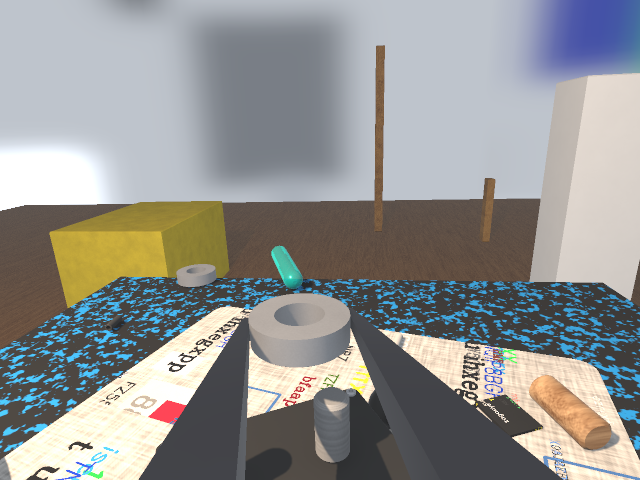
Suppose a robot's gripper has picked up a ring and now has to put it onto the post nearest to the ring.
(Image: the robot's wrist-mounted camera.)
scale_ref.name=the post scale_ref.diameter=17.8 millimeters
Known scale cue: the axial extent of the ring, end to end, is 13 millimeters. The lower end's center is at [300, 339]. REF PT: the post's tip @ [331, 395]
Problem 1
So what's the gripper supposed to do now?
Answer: Shift the ring 13.8 mm right and 4.3 mm toward the camera. Then push it straight on.
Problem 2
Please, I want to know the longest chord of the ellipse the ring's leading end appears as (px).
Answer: 99 px
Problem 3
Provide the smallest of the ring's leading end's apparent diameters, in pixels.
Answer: 51 px
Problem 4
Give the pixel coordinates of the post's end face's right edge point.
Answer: [345, 395]
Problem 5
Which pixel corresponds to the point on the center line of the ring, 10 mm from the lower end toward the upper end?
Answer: [299, 320]
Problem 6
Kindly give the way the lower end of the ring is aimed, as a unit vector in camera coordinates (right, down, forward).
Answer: [0.02, 0.95, 0.31]
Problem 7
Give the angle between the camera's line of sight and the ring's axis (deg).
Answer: 60°
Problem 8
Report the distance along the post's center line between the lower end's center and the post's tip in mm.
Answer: 29.6 mm
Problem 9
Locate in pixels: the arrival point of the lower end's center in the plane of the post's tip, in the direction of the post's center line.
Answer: [303, 391]
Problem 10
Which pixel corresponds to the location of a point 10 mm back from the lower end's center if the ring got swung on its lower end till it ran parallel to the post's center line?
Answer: [299, 320]
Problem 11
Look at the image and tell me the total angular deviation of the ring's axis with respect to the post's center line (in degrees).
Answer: 1°
